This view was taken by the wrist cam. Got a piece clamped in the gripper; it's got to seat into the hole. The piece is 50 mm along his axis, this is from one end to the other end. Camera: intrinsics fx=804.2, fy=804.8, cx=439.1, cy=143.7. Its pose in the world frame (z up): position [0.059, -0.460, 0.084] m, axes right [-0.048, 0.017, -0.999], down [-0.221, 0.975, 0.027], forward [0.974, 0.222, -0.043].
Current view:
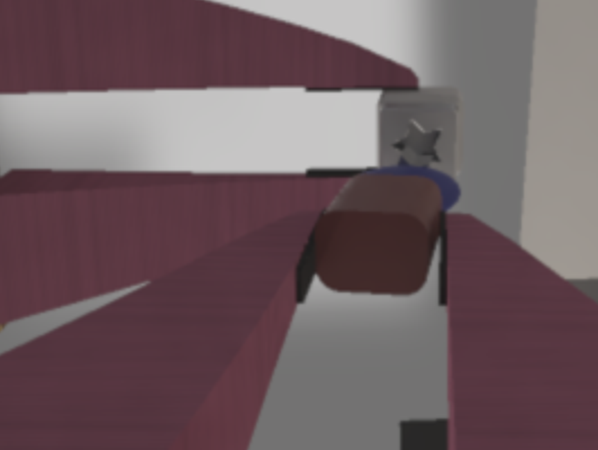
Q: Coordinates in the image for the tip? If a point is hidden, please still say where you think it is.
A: (414, 165)
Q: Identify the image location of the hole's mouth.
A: (418, 146)
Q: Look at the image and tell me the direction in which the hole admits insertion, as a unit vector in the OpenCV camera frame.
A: [0.00, -0.22, 0.97]
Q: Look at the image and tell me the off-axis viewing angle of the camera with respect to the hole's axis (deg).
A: 13
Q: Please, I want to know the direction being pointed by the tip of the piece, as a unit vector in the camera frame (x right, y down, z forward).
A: [0.09, -0.22, 0.97]
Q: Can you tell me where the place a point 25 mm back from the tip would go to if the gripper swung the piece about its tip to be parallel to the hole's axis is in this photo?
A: (410, 201)
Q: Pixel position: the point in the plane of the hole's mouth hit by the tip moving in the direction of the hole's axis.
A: (416, 153)
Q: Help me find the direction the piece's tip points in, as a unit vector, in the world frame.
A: [0.99, 0.00, -0.14]
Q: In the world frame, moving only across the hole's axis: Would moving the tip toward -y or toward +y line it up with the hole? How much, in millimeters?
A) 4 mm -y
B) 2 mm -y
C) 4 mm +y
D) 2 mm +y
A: B
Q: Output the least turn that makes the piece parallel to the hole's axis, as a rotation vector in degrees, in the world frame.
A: [0, -5, 0]
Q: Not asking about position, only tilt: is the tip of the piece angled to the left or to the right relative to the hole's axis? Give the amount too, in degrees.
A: 5° right
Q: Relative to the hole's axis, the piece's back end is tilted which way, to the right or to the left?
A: left
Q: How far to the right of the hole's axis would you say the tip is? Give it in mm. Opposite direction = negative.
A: -1
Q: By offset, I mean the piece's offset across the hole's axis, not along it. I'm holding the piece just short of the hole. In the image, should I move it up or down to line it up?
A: up
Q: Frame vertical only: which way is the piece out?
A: Toward the bottom
